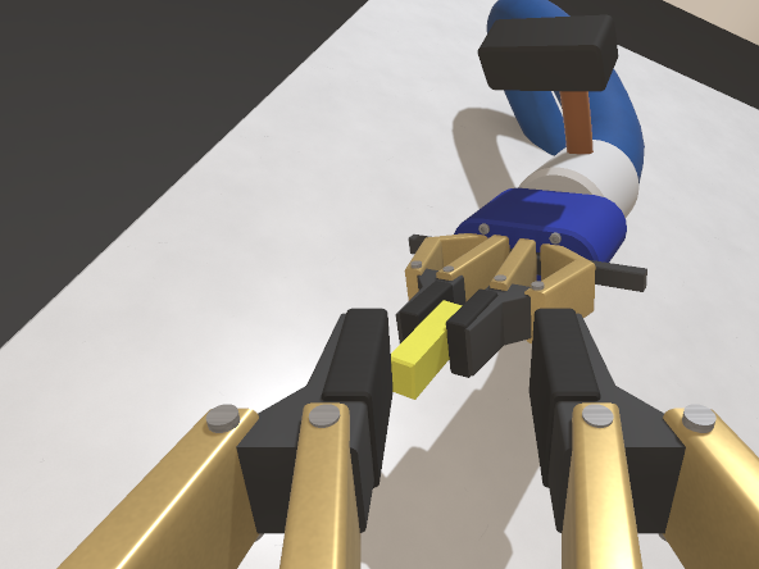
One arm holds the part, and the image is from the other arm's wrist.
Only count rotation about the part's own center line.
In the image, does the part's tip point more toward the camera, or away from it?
Toward
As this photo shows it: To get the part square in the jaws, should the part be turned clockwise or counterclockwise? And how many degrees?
Counterclockwise, 6.8°
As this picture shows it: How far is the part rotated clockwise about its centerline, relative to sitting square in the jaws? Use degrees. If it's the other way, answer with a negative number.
6.8
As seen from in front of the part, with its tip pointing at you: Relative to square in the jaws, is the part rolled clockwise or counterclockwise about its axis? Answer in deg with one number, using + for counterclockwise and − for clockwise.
-6.8
